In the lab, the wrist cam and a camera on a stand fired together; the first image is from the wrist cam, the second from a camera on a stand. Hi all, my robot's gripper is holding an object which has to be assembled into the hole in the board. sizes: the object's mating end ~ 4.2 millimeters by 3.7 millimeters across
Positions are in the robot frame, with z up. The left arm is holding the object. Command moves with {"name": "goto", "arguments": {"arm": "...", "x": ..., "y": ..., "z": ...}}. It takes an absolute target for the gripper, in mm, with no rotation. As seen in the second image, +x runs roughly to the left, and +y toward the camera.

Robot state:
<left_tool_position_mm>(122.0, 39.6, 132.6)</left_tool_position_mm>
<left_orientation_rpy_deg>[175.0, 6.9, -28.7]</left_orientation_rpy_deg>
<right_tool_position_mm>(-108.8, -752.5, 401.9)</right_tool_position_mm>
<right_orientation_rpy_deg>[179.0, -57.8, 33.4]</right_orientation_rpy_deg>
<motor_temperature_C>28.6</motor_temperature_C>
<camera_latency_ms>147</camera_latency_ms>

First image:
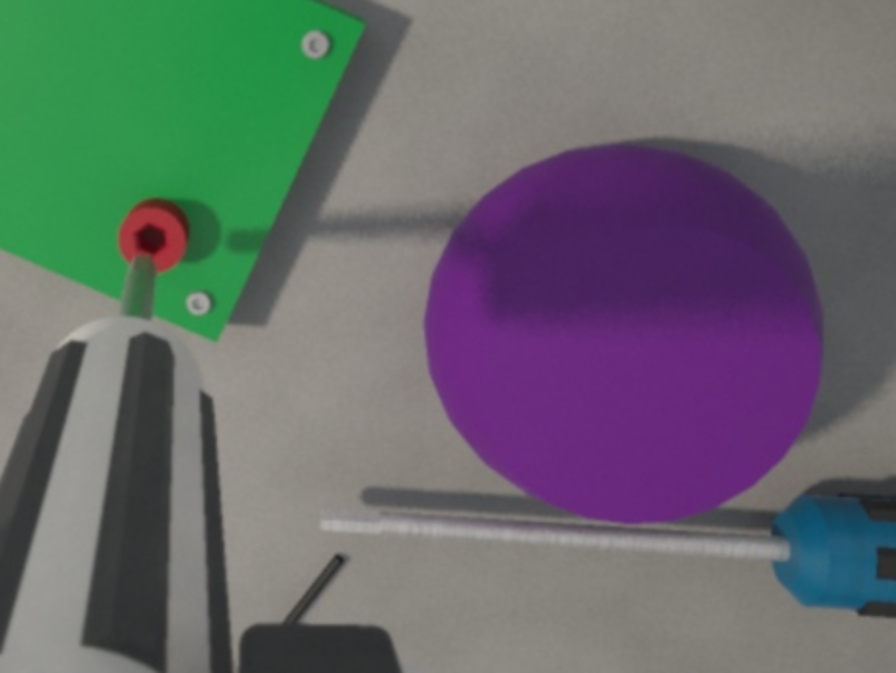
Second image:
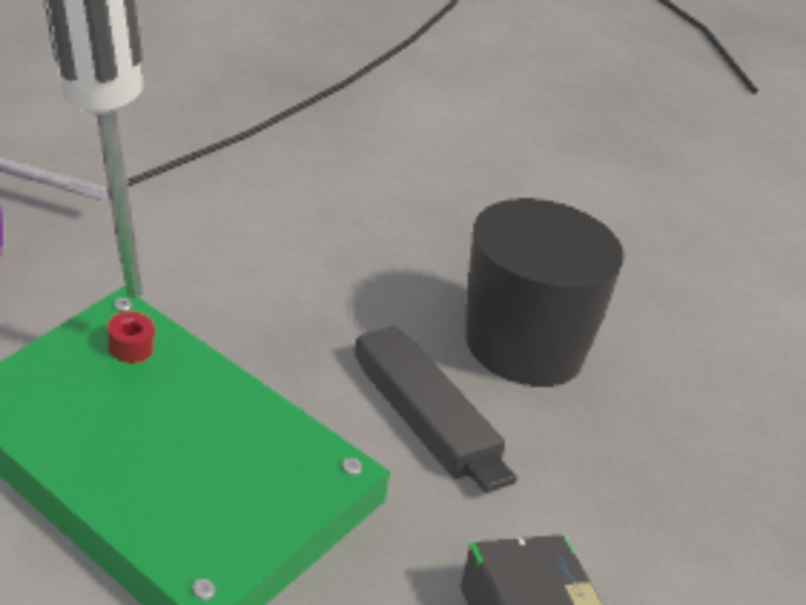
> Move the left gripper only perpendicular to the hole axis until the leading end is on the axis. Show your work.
Now at (122.0, 39.6, 132.6)
Move by (0.6, 1.2, 0.0)
x: 122.0 + 0.6 = 122.6
y: 39.6 + 1.2 = 40.8
z: 132.6 + 0.0 = 132.6
Answer: {"name": "goto", "arguments": {"arm": "left", "x": 122.6, "y": 40.8, "z": 132.6}}
